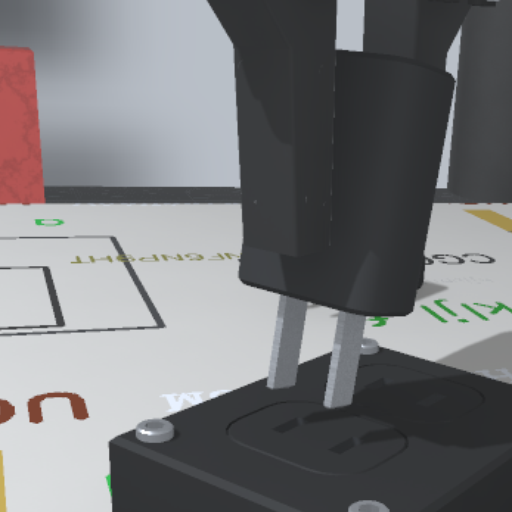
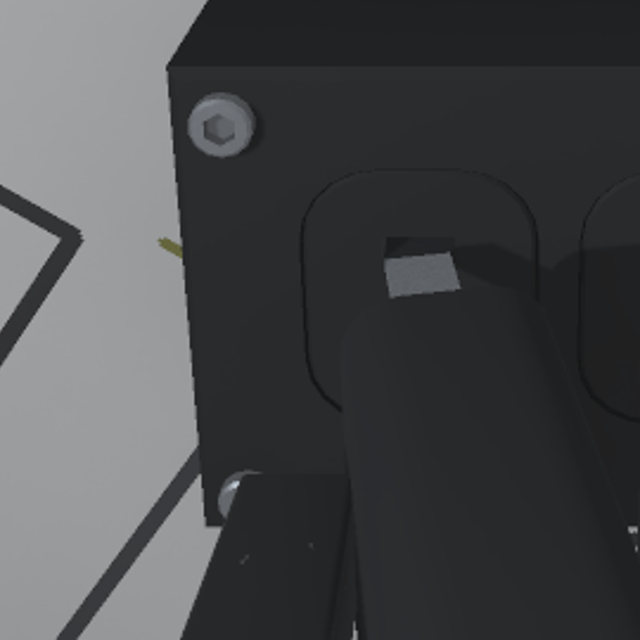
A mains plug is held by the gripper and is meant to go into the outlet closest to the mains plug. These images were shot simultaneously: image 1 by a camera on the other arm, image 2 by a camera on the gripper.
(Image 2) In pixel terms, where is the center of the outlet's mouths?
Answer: (420, 301)
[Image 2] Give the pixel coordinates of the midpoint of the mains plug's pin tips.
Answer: (418, 317)
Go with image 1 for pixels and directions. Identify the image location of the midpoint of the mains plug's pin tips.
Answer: (308, 396)
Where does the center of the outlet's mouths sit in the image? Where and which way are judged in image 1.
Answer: (317, 435)
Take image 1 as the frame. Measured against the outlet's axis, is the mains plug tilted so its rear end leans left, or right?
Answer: right
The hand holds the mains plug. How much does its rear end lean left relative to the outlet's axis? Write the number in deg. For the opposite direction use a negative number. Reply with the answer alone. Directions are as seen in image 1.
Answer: -6
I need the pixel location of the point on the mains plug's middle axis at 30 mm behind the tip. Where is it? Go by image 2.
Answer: (469, 546)
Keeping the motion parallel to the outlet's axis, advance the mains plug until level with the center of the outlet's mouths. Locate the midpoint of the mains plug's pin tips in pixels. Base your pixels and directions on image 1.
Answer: (307, 430)
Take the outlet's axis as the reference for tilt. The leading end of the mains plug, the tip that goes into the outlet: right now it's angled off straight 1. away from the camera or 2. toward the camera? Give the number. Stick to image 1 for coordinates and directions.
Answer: 2
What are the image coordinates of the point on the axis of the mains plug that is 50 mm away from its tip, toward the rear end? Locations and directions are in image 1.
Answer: (355, 104)
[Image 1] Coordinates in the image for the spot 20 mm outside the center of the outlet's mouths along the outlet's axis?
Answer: (322, 328)
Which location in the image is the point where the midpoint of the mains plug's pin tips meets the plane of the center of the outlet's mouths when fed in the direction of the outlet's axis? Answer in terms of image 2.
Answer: (422, 279)
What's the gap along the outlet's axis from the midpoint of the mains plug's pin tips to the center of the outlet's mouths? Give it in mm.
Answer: 6.5 mm
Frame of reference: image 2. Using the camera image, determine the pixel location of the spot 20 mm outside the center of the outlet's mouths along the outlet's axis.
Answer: (407, 432)
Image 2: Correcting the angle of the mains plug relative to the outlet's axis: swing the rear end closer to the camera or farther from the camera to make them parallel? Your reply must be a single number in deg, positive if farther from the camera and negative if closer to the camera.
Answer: 1
